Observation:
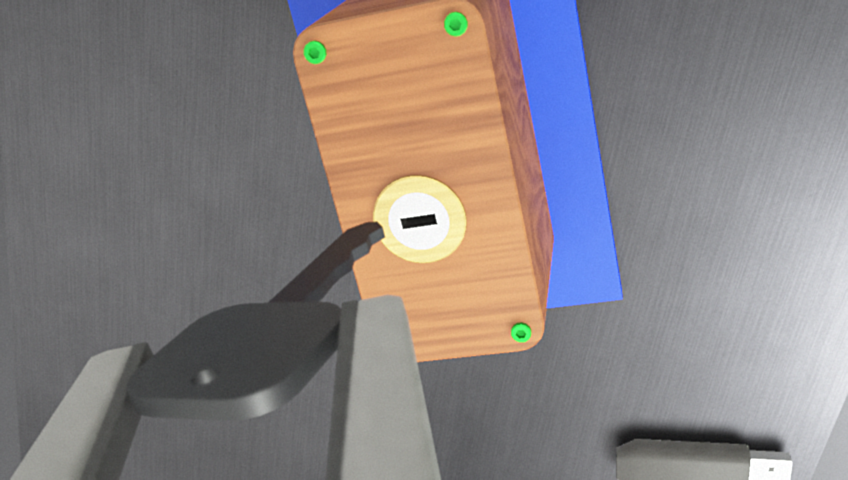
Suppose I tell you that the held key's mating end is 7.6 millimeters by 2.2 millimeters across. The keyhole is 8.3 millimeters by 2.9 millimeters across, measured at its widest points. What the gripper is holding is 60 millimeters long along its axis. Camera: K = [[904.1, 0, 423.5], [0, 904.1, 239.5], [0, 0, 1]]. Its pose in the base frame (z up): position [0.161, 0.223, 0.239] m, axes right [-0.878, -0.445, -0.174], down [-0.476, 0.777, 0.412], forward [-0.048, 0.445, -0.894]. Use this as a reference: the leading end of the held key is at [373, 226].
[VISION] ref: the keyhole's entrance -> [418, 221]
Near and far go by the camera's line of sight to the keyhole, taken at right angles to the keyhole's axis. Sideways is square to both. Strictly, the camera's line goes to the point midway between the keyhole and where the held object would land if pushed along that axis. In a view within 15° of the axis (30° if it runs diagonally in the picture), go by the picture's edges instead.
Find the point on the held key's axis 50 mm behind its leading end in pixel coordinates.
[226, 369]

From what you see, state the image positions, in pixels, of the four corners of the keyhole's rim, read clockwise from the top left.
[399, 218], [435, 212], [438, 224], [402, 229]

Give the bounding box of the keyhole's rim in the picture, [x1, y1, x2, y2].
[399, 212, 438, 229]

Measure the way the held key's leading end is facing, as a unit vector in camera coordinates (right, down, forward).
[0.37, -0.42, 0.83]

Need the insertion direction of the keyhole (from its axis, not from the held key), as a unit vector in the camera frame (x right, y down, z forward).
[0.17, -0.41, 0.89]

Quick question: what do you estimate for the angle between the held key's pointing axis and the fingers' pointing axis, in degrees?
24°

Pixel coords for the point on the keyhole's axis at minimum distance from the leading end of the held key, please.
[390, 284]

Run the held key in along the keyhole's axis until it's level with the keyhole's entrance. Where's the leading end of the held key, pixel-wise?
[405, 170]

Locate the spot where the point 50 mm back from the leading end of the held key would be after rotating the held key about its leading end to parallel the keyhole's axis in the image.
[292, 371]

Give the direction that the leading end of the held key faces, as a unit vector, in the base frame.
[-0.17, -0.12, -0.98]

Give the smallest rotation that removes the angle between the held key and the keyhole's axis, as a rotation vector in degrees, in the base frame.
[7, -10, 0]

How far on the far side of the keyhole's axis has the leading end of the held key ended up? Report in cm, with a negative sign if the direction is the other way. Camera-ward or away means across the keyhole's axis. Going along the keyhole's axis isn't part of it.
-0.95

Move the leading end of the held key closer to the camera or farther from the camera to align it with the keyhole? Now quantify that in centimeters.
Farther, 0.95 cm

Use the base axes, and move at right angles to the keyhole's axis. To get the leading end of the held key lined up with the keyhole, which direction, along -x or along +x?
-x

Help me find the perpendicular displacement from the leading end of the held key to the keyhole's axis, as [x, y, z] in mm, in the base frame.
[-8.1, 9.3, 0.0]

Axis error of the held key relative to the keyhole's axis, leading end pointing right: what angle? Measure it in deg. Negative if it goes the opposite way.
10

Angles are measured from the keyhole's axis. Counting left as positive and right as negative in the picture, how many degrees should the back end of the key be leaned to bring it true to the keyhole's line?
-10°

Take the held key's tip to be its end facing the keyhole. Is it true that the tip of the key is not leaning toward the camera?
No

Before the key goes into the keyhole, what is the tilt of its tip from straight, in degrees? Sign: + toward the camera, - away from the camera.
+7°
